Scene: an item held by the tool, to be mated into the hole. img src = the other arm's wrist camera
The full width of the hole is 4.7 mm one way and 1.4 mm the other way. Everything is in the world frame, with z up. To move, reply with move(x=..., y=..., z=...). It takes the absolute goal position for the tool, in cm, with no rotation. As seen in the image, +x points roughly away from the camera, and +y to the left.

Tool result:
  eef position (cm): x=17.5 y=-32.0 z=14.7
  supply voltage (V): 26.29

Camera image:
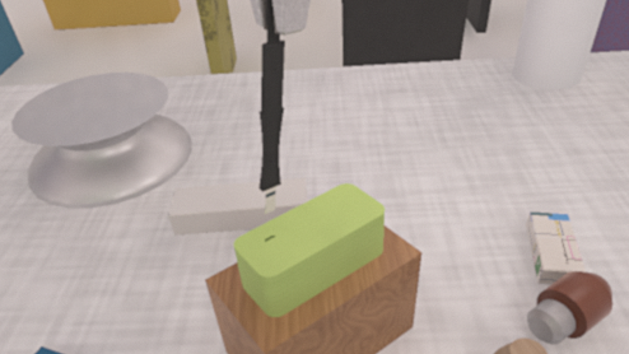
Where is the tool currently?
x=17.5 y=-32.0 z=14.7
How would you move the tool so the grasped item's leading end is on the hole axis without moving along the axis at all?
move(x=17.4, y=-31.9, z=14.7)
